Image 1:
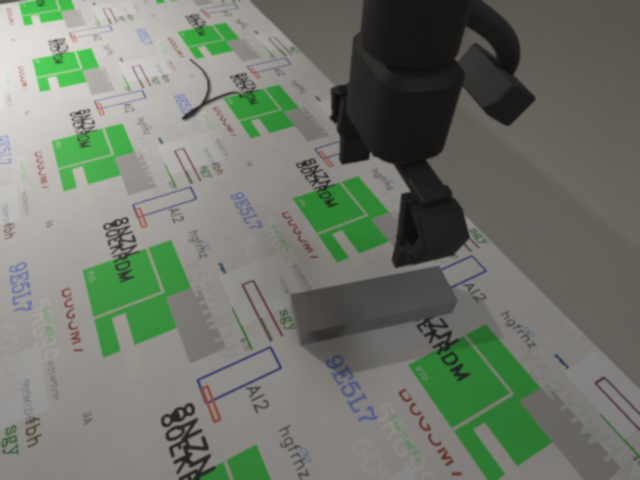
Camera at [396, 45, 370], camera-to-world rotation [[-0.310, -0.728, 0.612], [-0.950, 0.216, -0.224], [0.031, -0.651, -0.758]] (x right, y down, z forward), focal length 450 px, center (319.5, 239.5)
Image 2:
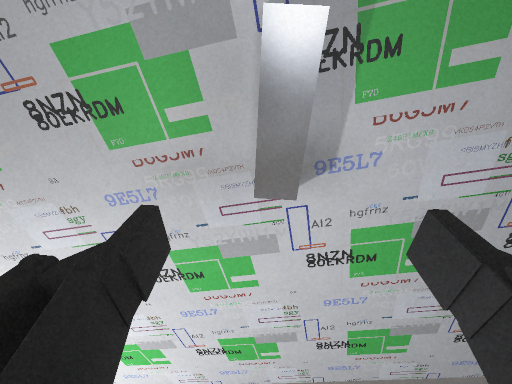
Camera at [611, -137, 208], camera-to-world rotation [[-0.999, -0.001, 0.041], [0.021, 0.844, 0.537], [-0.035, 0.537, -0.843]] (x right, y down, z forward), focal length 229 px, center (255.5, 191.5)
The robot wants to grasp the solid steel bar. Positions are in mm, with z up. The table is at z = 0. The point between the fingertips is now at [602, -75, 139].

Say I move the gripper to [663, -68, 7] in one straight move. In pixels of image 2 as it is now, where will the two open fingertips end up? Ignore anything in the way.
[154, 136] and [262, 137]

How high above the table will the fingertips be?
7 mm

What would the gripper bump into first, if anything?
The solid steel bar
